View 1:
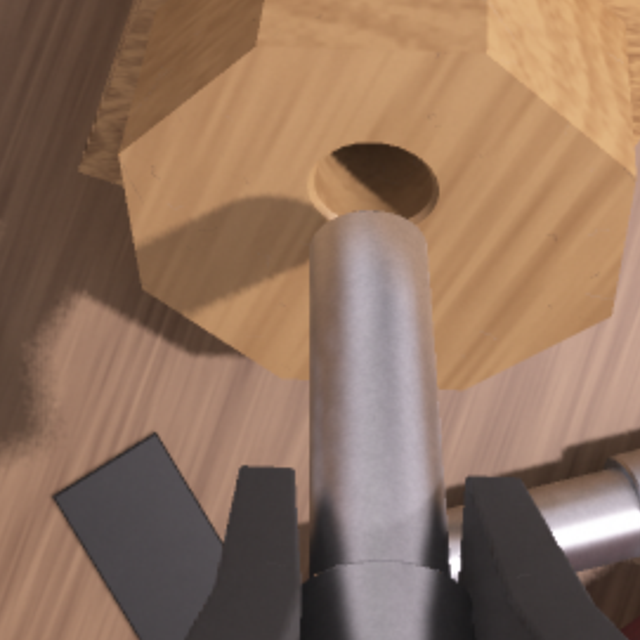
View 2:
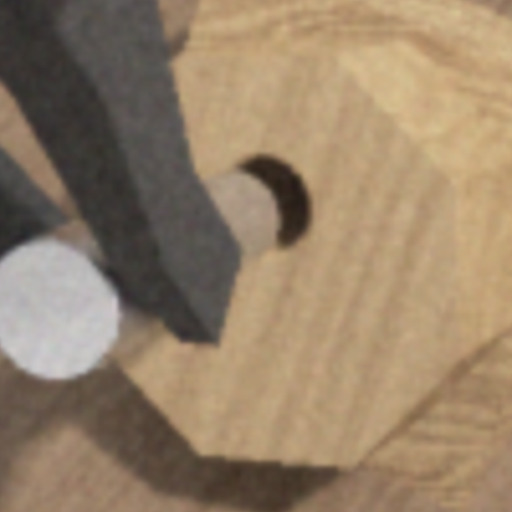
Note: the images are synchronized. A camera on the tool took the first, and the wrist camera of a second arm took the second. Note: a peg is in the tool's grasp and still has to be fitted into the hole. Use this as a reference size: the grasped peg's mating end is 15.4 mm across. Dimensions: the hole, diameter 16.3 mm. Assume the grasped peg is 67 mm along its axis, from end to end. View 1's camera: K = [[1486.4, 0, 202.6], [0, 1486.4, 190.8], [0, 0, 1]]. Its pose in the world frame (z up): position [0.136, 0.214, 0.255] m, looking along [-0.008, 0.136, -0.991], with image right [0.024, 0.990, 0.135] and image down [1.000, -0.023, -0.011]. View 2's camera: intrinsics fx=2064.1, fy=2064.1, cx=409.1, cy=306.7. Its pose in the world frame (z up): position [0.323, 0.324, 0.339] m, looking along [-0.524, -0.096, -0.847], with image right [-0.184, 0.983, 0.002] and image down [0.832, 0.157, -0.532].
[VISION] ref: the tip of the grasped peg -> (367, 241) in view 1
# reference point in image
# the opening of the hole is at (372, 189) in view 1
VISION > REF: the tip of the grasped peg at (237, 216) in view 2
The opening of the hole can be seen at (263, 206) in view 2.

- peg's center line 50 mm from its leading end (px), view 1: (380, 585)
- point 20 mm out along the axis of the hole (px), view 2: (207, 228)
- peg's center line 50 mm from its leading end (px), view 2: (106, 282)
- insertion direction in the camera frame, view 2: [0.38, -0.22, 0.90]
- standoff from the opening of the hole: 0.96 cm
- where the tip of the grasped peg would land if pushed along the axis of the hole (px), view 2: (263, 206)
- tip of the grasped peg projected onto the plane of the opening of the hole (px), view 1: (372, 189)
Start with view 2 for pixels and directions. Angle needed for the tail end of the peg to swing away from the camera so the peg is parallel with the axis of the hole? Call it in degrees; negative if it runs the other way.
5
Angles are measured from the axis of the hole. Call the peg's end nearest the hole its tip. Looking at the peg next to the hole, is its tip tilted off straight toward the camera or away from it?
Its tip is tilted off away from the camera.
